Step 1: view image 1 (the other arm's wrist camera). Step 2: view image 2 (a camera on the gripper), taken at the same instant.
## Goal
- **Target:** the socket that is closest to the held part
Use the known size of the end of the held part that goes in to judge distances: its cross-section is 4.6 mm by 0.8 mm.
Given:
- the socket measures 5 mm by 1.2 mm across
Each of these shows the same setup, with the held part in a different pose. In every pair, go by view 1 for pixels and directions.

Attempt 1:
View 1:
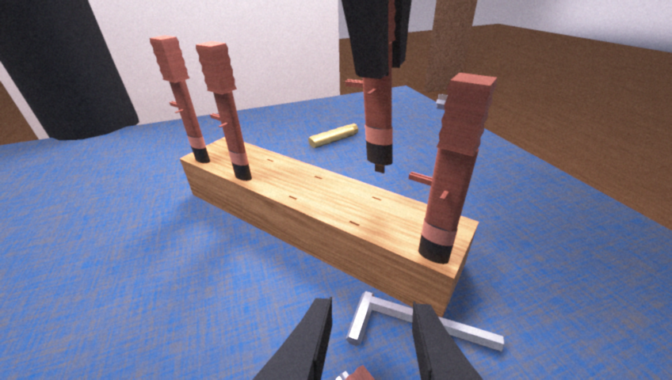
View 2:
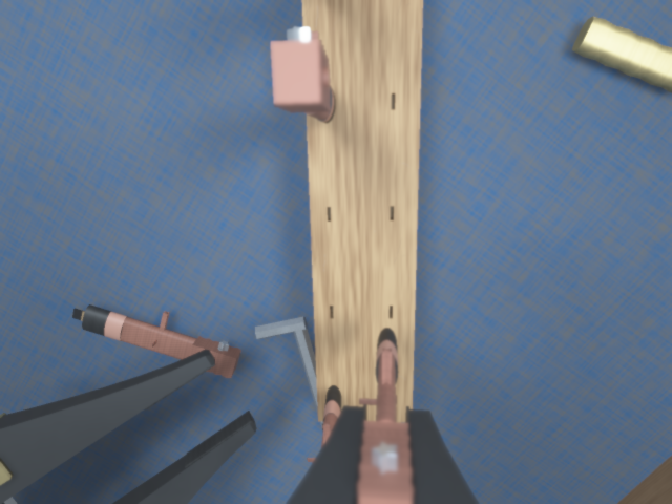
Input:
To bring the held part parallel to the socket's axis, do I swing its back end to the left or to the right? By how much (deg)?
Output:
4.5 degrees right
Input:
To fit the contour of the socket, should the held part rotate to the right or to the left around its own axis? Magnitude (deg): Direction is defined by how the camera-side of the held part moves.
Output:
0.3 degrees right
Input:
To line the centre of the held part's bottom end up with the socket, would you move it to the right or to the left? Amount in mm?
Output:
0.6 mm left
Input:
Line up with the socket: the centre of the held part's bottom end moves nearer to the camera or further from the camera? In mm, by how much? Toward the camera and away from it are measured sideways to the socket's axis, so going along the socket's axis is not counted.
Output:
2.9 mm further
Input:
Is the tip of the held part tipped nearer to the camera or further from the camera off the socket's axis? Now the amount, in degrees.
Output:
2.2 degrees further
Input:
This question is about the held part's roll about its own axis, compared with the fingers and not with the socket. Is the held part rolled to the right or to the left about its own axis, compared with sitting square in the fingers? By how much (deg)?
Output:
0.0 degrees
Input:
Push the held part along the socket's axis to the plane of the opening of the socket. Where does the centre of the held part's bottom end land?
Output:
(377, 202)
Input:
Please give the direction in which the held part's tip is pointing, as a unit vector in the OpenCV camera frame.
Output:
[0.11, 0.79, 0.60]

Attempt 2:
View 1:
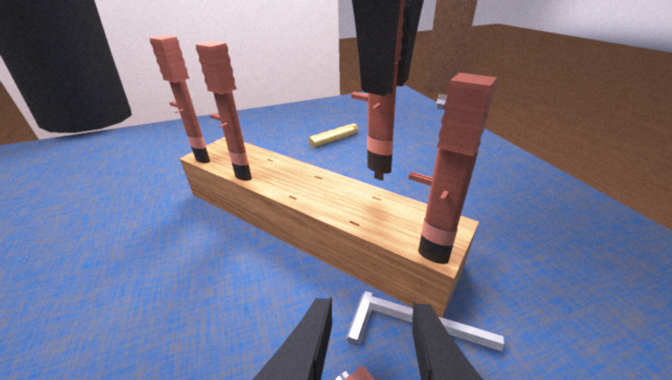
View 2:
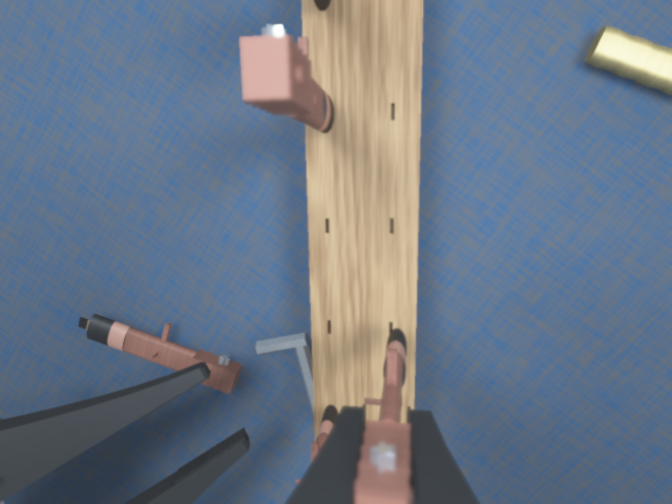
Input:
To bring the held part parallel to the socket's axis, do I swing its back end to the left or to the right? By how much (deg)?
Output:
1.3 degrees right
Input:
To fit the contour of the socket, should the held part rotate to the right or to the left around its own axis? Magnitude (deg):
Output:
0.3 degrees right
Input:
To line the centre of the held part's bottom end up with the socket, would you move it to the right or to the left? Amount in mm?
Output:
0.3 mm left
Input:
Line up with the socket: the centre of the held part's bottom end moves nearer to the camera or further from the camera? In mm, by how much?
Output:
2.2 mm nearer
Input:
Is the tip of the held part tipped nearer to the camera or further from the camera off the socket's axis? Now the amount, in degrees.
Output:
2.7 degrees further
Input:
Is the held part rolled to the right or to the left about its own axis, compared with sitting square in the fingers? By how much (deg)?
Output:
0.0 degrees
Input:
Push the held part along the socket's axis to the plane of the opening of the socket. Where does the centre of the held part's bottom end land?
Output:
(377, 195)
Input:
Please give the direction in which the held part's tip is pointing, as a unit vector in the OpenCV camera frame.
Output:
[0.06, 0.78, 0.62]
